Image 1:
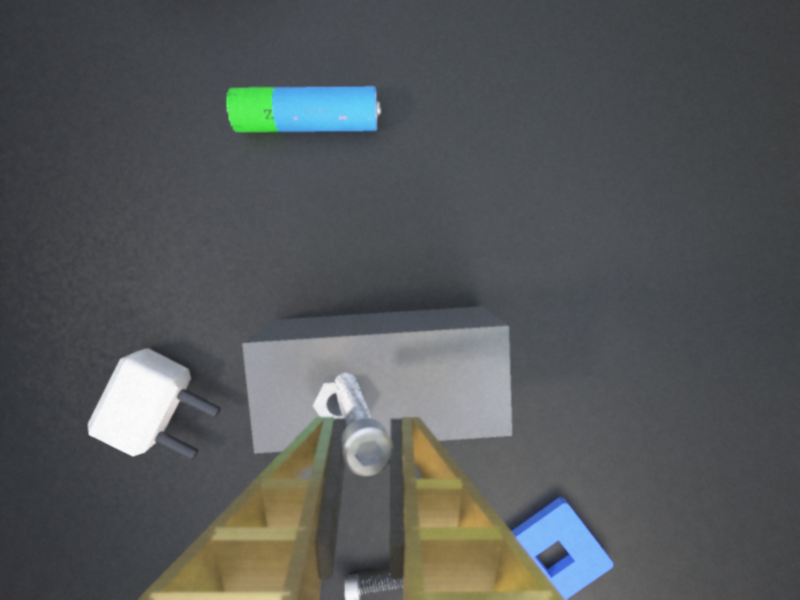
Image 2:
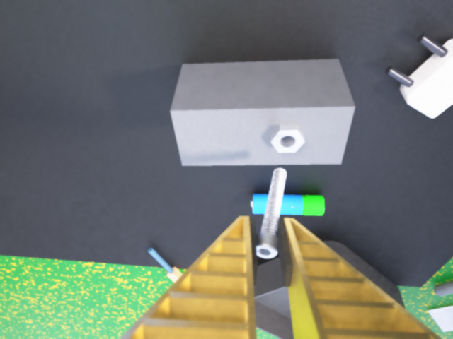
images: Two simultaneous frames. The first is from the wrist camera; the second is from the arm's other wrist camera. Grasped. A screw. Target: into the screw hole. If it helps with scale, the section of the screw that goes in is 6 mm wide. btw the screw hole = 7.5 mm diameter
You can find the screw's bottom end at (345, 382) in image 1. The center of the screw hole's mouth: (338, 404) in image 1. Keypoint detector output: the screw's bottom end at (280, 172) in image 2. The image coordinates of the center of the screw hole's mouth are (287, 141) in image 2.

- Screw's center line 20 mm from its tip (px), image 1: (354, 409)
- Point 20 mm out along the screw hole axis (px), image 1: (330, 432)
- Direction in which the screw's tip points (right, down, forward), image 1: [-0.22, -0.13, 0.97]
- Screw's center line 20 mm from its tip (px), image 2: (273, 206)
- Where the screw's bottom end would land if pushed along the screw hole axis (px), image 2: (278, 157)
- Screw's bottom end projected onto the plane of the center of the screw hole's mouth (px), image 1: (348, 372)
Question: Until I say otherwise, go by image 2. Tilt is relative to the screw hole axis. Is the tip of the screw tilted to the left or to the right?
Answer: The tip is tilted to the right.
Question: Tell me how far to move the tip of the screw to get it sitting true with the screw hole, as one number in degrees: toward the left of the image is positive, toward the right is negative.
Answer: 11°
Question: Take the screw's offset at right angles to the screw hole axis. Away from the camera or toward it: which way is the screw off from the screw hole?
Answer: away
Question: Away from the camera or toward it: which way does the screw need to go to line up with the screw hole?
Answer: toward
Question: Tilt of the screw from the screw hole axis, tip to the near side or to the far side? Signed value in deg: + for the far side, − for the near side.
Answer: 2
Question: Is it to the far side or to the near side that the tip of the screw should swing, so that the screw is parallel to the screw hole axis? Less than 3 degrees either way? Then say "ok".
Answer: ok
